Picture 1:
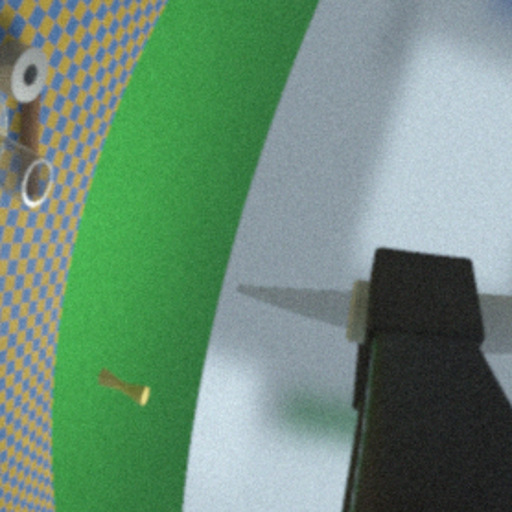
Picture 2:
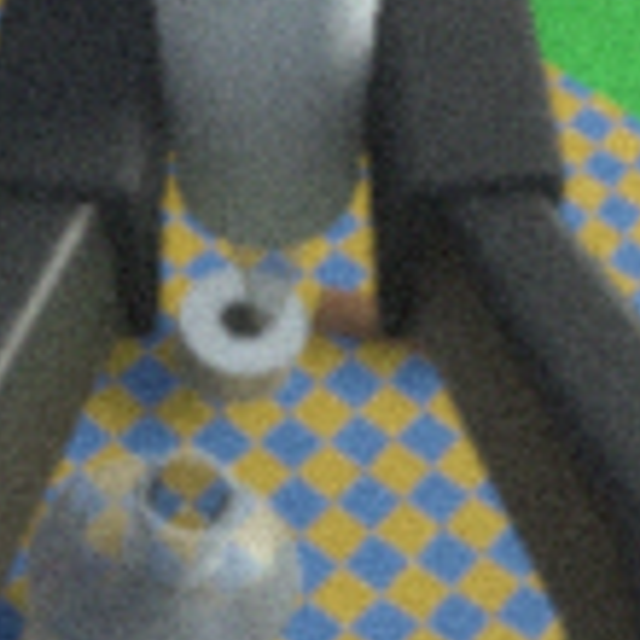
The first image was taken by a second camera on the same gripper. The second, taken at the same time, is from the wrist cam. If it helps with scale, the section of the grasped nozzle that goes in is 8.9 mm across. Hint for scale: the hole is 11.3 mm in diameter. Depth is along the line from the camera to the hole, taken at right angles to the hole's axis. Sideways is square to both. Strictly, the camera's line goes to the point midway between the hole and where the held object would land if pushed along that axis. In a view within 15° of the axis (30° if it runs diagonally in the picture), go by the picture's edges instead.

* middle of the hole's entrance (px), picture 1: (38, 182)
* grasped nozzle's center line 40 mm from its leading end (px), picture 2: (265, 74)
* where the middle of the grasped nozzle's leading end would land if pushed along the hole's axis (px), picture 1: (27, 195)
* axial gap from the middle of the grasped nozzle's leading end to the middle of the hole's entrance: 63.7 mm
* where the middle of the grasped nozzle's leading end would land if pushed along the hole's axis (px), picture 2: (195, 526)
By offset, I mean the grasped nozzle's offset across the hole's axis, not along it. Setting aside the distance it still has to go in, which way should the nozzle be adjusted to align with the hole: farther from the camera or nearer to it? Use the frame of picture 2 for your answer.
Farther
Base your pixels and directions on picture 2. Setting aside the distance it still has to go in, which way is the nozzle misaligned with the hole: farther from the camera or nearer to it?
Nearer
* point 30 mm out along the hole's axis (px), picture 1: (122, 223)
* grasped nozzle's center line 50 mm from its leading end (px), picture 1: (453, 321)
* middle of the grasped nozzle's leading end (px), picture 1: (238, 288)
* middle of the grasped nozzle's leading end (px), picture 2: (267, 323)
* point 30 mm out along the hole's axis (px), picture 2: (216, 412)
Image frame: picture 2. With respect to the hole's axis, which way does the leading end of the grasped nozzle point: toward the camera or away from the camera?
away
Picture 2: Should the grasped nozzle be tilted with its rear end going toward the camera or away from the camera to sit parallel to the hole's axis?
away
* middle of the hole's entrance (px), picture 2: (188, 494)
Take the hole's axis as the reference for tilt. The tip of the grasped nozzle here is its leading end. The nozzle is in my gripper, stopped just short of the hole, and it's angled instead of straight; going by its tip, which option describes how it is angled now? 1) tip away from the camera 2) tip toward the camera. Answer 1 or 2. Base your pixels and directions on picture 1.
1
